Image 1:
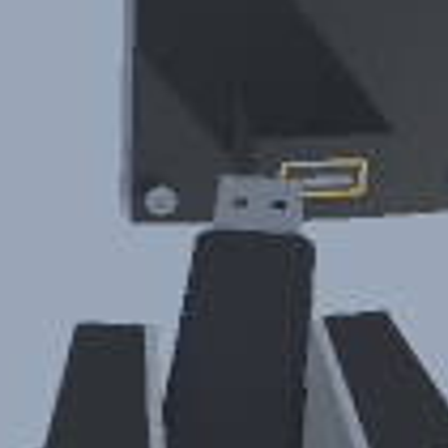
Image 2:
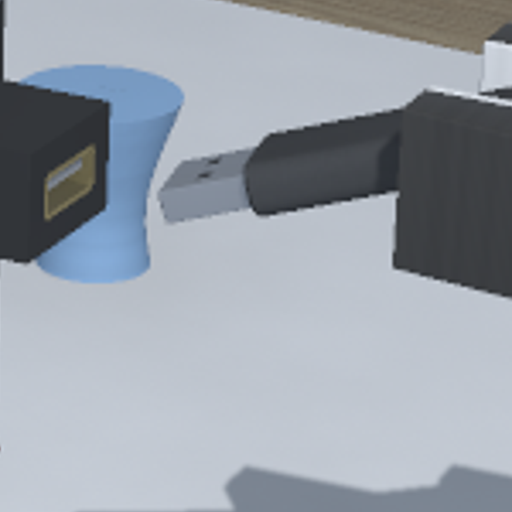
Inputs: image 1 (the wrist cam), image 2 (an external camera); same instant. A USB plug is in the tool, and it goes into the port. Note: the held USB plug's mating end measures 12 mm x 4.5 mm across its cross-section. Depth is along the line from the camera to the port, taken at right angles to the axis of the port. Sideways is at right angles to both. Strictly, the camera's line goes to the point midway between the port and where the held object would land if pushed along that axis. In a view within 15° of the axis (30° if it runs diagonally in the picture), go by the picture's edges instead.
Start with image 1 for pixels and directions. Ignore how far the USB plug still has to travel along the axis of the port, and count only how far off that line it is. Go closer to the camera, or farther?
Farther.
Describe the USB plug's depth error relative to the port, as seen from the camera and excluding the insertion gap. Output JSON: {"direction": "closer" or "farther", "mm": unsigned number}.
{"direction": "closer", "mm": 7}
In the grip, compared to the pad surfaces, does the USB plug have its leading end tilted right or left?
Right
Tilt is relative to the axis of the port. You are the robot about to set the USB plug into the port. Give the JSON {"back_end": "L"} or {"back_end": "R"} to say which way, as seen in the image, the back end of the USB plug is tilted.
{"back_end": "L"}
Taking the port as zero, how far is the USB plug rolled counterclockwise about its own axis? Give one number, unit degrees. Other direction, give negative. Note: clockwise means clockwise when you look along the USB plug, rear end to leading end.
1
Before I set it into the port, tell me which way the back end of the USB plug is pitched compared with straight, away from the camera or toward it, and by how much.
Away from the camera by 14°
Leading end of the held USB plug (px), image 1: [261, 187]
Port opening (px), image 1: [322, 178]
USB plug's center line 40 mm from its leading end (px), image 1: [233, 416]
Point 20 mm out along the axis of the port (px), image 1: [351, 237]
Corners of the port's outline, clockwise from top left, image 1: [285, 166], [362, 163], [359, 190], [283, 193]
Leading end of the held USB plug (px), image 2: [172, 192]
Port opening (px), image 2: [69, 182]
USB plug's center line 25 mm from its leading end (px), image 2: [358, 157]
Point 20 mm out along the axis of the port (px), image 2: [213, 213]
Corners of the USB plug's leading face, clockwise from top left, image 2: [179, 161], [189, 193], [165, 225], [156, 192]
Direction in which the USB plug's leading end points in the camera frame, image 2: [-0.92, 0.16, 0.34]
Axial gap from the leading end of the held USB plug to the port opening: 9 mm
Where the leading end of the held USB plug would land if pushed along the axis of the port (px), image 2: [107, 178]
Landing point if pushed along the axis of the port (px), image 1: [253, 162]
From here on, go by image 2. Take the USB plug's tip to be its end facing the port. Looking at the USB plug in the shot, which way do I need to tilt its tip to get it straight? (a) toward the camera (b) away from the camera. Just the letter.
b
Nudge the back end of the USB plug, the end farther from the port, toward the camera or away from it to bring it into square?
Toward the camera
